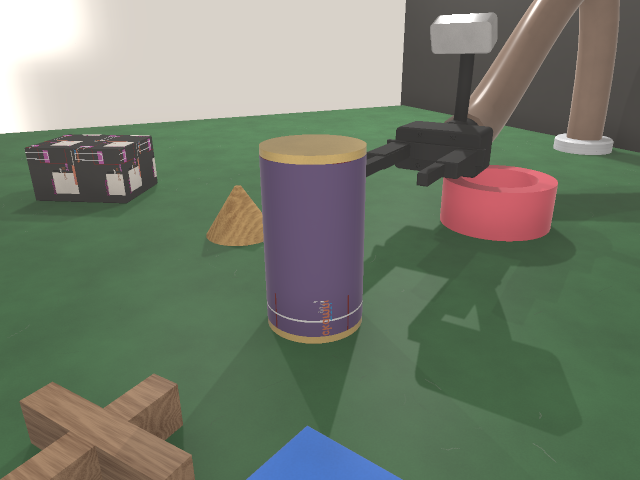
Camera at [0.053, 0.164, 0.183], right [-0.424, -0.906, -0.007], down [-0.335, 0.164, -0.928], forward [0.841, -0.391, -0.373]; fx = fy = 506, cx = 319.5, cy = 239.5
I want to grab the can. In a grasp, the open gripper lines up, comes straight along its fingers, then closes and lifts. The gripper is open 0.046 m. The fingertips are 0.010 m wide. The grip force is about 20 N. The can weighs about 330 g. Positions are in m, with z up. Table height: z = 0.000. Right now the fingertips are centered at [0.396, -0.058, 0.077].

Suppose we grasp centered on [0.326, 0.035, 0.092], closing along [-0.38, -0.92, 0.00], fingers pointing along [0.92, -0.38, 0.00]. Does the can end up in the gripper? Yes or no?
No
